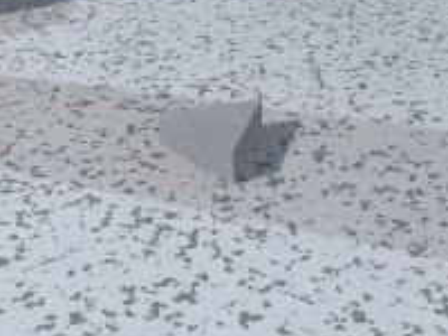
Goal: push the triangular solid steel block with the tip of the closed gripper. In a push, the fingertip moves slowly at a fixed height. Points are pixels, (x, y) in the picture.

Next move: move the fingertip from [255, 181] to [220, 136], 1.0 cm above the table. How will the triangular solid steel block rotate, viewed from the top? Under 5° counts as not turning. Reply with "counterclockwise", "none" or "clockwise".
clockwise
